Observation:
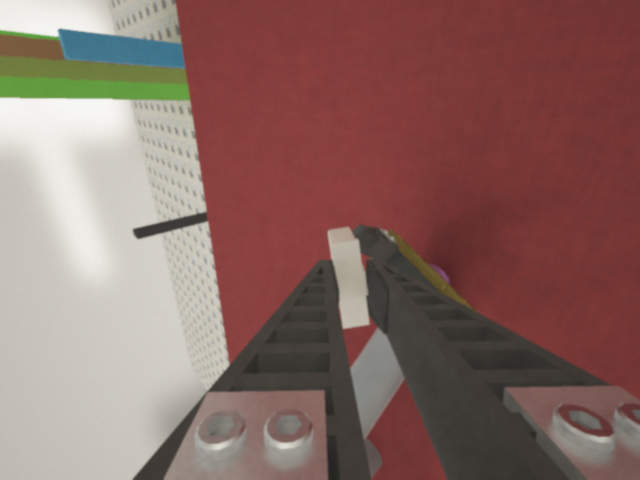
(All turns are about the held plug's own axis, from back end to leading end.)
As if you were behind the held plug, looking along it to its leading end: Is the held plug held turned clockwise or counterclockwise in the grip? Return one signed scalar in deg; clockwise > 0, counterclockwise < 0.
-9
